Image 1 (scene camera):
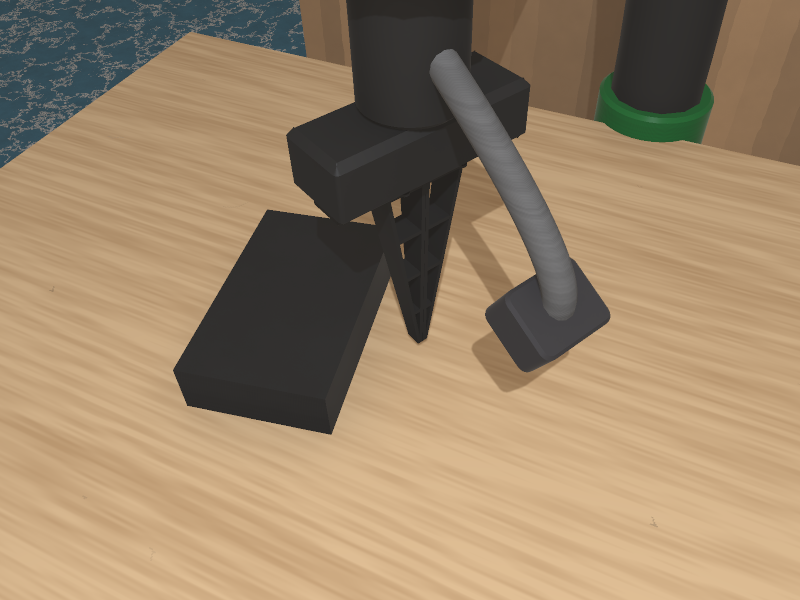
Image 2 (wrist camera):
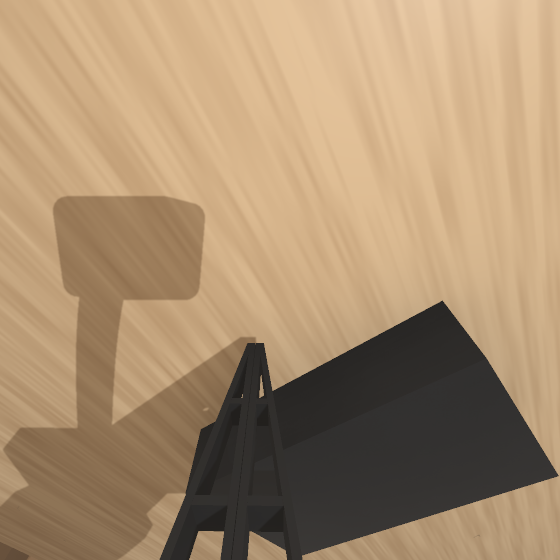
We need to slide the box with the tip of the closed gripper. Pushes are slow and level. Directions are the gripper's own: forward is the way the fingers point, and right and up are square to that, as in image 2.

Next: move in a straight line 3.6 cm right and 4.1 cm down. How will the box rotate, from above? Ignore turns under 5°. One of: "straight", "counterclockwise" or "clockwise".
straight
